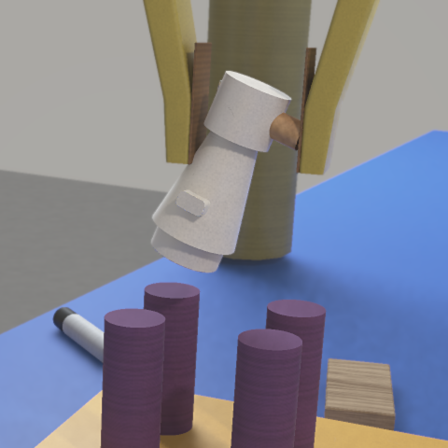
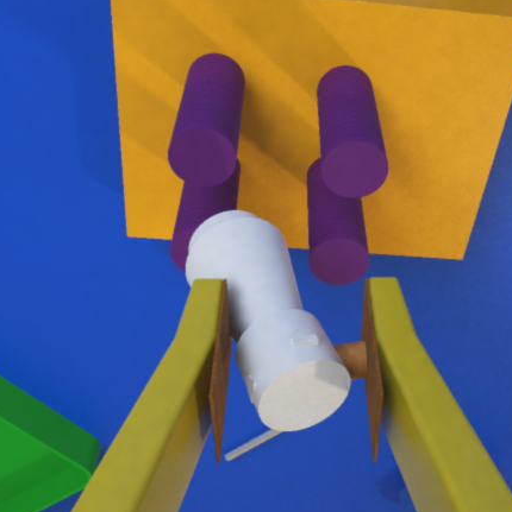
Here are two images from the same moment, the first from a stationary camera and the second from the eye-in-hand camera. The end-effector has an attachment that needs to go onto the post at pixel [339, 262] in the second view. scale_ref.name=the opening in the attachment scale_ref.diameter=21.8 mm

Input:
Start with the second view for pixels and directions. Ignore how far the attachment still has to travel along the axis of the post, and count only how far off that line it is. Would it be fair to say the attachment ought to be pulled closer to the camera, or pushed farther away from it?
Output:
pushed

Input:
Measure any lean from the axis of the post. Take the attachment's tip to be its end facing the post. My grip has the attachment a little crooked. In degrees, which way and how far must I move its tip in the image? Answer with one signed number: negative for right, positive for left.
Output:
-20°

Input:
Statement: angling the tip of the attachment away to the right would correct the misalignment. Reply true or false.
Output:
true

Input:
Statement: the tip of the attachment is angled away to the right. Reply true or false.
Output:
false

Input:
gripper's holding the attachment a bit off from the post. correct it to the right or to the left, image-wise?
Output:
to the right

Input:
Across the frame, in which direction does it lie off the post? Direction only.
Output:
left

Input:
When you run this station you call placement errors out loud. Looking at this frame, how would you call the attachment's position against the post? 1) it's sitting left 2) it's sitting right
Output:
1
